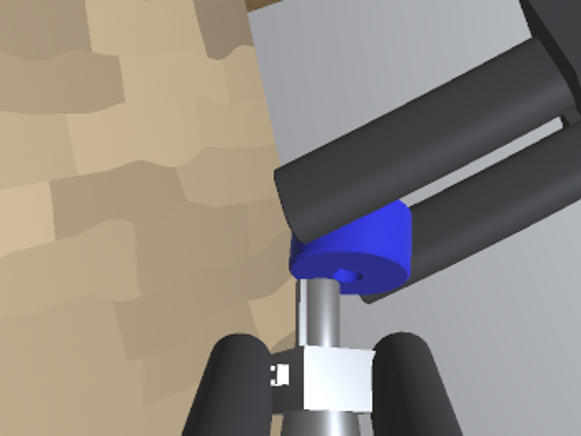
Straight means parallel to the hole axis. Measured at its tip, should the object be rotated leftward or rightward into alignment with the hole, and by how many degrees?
Rightward, 4°
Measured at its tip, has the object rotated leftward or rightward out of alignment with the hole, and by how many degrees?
Leftward, 4°
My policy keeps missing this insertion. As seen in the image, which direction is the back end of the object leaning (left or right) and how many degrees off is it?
Right, 4 degrees
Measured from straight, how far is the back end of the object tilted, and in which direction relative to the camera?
8°, away from the camera
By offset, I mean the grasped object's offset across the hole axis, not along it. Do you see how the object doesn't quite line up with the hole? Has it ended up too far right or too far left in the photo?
It's ended up too far left.
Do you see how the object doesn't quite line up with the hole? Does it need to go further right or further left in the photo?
It needs to go further right.
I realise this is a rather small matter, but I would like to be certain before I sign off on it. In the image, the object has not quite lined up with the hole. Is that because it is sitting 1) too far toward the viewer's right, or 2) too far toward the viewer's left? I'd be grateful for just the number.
2
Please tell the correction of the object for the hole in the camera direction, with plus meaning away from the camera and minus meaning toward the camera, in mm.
+45.4 mm
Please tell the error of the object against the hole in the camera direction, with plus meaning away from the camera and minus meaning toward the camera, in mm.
-45.4 mm
